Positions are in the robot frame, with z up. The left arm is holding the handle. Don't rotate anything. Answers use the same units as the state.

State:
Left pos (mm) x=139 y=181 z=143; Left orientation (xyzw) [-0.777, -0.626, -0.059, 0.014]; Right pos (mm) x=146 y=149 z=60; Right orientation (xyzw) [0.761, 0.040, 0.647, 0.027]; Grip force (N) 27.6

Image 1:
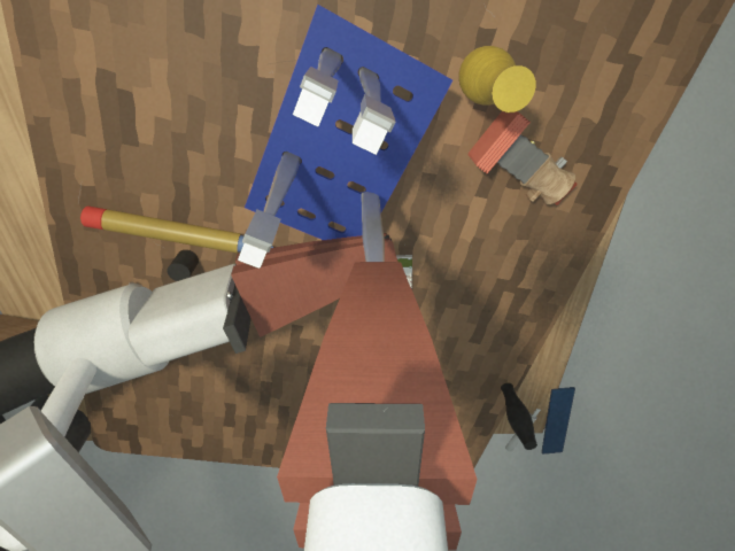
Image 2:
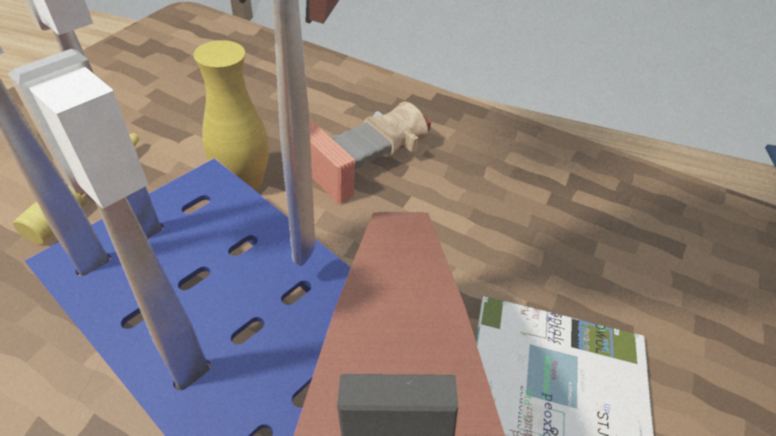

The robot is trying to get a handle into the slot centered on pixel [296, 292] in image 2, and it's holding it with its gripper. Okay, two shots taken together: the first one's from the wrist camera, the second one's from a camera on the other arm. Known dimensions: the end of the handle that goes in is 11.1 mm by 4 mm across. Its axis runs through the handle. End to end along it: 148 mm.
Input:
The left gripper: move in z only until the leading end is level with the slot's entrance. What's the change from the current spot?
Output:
x=0 y=0 z=-10
